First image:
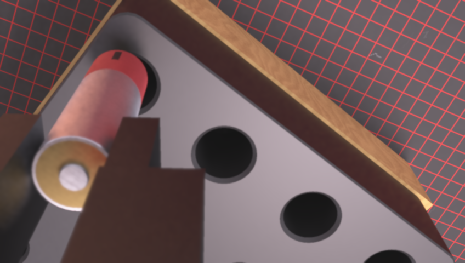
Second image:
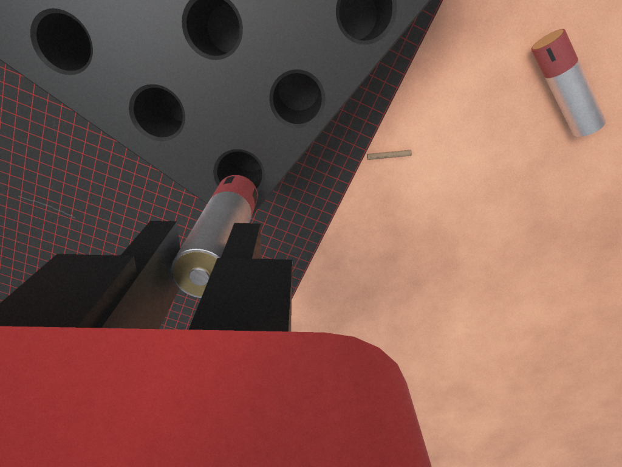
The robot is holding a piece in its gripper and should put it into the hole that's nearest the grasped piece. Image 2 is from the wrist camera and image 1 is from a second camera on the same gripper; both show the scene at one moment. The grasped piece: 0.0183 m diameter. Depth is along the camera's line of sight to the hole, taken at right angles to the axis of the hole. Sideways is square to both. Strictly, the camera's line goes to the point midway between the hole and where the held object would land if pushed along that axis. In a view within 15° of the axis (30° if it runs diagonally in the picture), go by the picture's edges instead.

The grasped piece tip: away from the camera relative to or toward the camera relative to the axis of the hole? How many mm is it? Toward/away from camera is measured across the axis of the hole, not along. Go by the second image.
away, 5 mm

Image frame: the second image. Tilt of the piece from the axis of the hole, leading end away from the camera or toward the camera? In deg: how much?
toward, 2°

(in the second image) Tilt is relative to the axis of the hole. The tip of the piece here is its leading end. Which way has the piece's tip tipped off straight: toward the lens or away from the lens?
Toward the lens, by 2°.
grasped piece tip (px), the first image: (118, 77)
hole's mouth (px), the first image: (125, 84)
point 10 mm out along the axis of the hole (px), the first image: (120, 96)
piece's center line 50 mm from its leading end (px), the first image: (88, 145)
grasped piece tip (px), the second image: (237, 193)
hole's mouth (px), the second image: (239, 174)
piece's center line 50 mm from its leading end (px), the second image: (211, 250)
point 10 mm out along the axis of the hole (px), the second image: (235, 181)
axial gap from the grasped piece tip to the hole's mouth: 9 mm
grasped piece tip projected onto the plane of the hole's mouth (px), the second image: (240, 187)
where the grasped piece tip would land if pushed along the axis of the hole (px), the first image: (123, 67)
